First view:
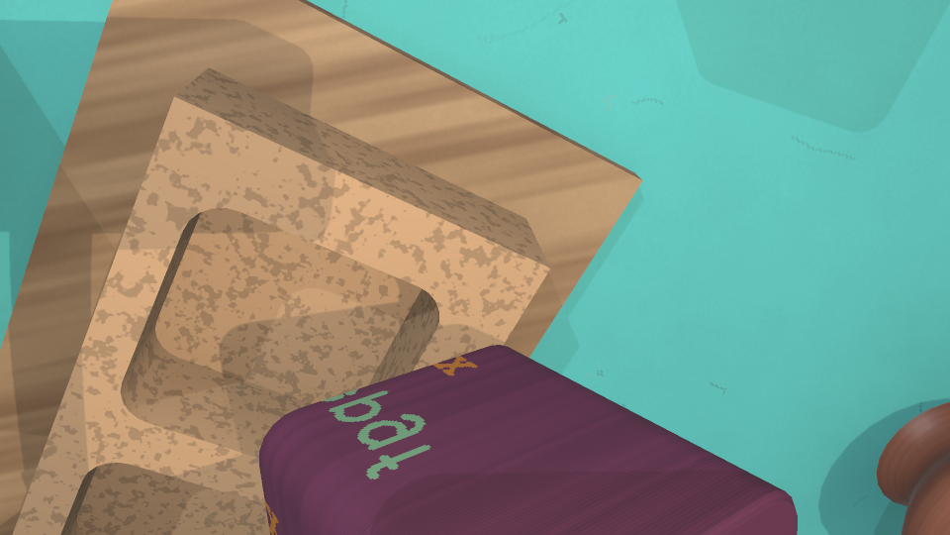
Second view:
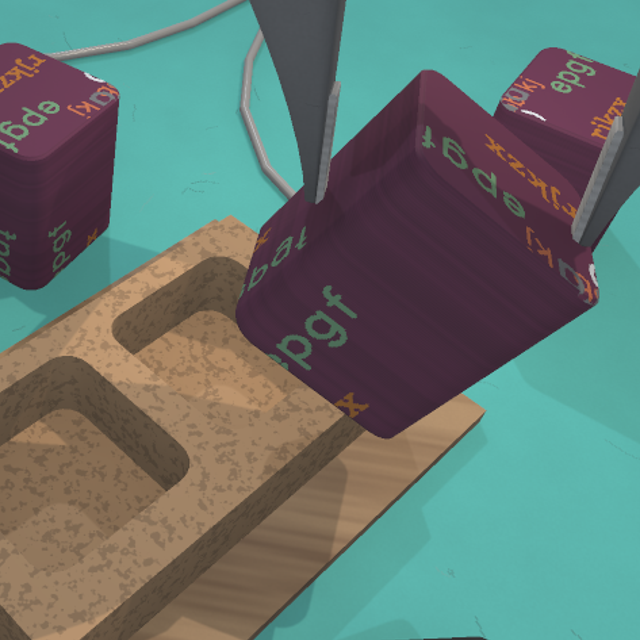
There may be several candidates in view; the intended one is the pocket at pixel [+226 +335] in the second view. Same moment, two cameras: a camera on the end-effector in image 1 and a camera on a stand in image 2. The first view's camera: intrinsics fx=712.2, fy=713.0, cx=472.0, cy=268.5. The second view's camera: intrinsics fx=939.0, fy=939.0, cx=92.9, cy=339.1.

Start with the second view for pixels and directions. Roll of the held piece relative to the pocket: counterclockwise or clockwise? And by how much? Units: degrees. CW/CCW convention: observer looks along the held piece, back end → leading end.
Counterclockwise, 28 degrees
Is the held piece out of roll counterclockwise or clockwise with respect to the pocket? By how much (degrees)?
Counterclockwise, 28 degrees
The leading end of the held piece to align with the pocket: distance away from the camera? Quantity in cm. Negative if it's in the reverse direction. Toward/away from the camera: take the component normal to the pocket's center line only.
1.29
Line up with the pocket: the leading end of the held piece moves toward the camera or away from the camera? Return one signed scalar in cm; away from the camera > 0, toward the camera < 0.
1.29
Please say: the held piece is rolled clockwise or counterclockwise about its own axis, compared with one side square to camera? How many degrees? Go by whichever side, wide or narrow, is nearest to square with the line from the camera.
Counterclockwise, 23 degrees
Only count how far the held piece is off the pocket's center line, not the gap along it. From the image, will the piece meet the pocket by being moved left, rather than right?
Yes
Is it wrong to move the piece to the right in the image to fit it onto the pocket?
Yes
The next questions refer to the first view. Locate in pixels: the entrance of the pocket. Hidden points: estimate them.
[280, 356]
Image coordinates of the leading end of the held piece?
[409, 500]
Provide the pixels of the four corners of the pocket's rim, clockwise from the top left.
[197, 194], [453, 301], [346, 485], [110, 411]
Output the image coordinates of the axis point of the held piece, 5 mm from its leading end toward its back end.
[425, 516]
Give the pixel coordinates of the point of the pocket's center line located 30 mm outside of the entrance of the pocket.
[254, 469]
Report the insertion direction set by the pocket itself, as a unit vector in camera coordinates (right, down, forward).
[-0.12, -0.43, 0.89]
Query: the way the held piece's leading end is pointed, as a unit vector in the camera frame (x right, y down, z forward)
[-0.56, -0.23, 0.80]
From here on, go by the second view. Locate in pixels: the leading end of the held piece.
[323, 327]
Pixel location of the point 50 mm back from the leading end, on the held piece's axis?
[500, 184]
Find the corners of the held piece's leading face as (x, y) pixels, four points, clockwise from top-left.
[264, 221], [399, 326], [389, 446], [231, 328]
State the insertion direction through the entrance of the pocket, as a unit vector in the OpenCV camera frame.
[-0.05, 0.66, 0.75]
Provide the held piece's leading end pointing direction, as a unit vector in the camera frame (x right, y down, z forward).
[-0.53, 0.55, 0.65]
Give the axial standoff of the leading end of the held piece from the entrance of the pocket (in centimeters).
2.55 cm
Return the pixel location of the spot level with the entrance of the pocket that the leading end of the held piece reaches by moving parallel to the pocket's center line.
[299, 395]
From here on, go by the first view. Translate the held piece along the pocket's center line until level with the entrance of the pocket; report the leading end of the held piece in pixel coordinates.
[404, 405]
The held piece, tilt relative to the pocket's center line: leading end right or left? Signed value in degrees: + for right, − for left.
-26
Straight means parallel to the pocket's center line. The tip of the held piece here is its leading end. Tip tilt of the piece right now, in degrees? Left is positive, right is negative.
+26°
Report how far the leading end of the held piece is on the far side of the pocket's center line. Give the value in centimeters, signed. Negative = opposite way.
0.95
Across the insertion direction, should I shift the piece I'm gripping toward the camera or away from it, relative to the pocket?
I should shift it toward the camera.
